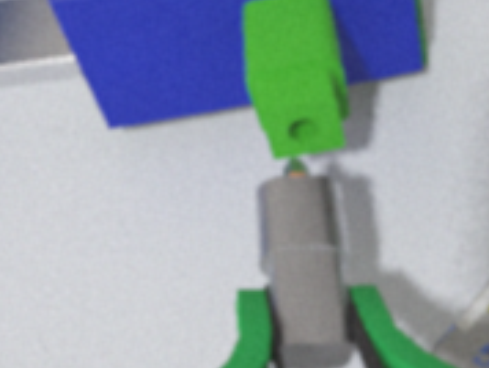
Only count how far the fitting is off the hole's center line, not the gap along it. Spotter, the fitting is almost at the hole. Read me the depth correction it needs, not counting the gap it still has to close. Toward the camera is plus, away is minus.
+3.5 mm
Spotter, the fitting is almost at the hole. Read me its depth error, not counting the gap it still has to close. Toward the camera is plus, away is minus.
-3.5 mm
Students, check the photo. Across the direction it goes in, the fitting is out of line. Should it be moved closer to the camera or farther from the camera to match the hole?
Closer
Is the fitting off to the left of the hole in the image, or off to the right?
It's off to the left.
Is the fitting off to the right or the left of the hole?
It's off to the left.
